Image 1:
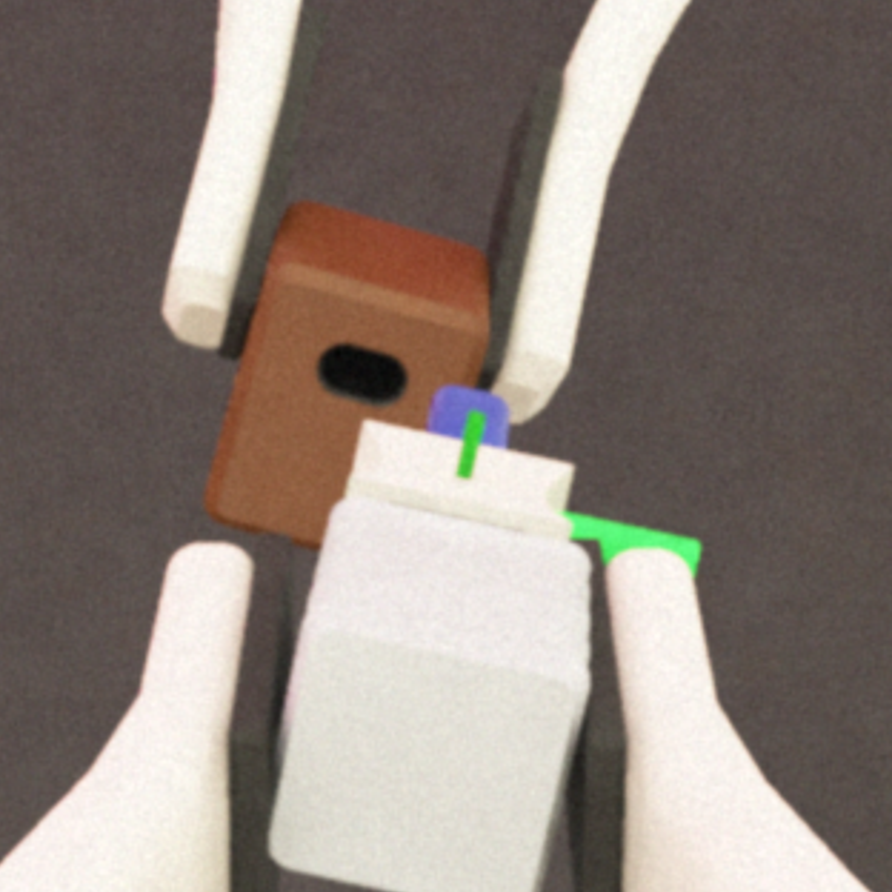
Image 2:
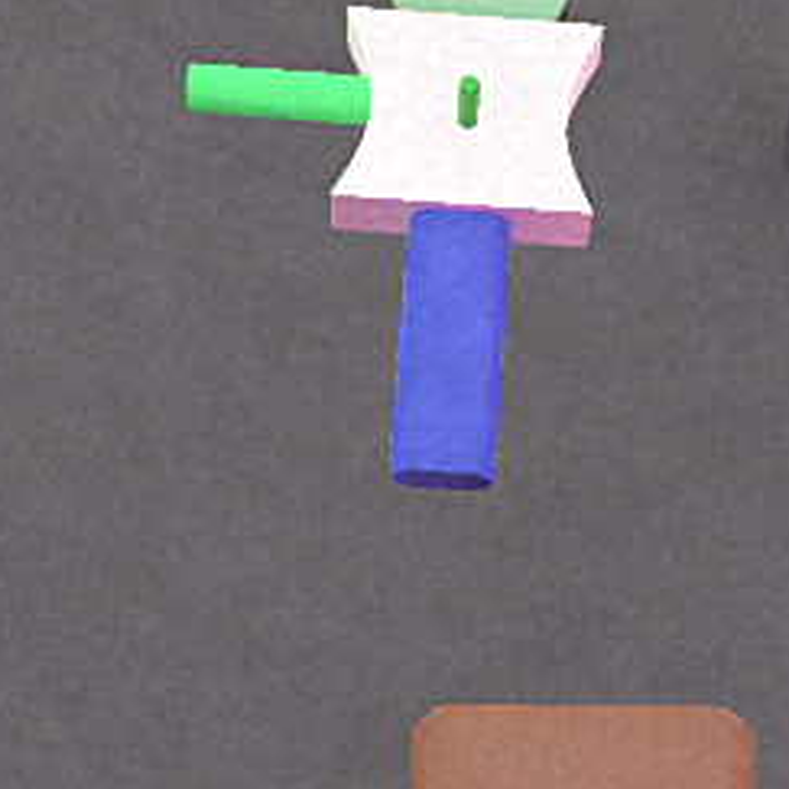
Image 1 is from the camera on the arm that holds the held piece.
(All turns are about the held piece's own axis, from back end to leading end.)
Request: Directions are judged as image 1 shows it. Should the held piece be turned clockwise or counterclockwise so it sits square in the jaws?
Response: counterclockwise
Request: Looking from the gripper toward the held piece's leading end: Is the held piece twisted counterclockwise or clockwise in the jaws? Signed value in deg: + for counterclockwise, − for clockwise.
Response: -11.1
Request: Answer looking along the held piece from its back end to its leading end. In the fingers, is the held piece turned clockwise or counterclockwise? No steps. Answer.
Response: clockwise
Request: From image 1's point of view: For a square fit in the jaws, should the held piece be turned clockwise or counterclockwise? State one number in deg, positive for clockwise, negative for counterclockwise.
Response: -11.1
